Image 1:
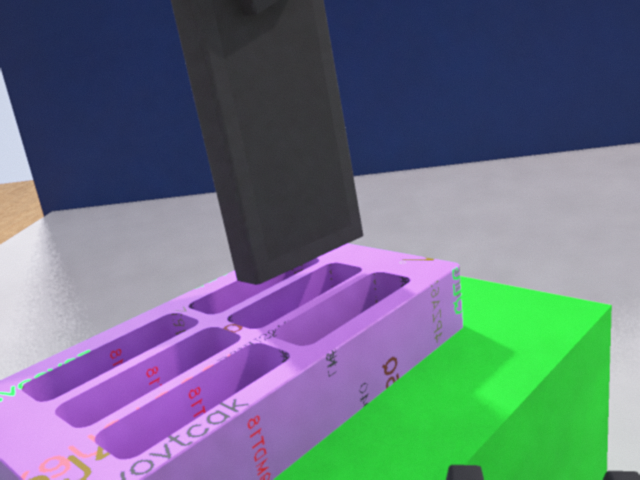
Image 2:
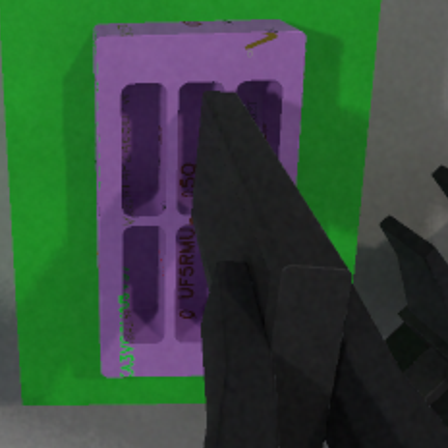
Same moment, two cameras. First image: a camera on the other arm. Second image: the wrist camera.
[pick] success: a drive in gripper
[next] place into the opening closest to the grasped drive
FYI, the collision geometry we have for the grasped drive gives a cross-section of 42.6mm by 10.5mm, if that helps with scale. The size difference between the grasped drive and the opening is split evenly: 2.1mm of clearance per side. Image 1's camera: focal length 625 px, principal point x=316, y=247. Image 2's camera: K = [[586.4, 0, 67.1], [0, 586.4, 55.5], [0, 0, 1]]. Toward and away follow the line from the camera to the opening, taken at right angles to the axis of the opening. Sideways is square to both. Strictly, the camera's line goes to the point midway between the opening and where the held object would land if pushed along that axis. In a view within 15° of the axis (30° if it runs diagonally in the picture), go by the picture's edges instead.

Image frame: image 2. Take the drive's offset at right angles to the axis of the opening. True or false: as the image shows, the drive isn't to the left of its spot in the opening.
True

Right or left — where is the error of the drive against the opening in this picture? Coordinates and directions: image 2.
Right

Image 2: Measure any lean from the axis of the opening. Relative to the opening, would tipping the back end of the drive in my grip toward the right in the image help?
Yes

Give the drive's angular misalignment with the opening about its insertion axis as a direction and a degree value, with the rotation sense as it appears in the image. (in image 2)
clockwise 4 deg

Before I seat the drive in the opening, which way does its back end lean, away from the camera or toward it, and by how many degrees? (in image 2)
Toward the camera, by 2 degrees.

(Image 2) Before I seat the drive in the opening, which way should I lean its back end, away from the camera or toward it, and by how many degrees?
Away from the camera, by 2 degrees.

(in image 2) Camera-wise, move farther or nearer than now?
Farther

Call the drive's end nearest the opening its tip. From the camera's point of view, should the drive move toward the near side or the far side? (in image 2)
Toward the far side.
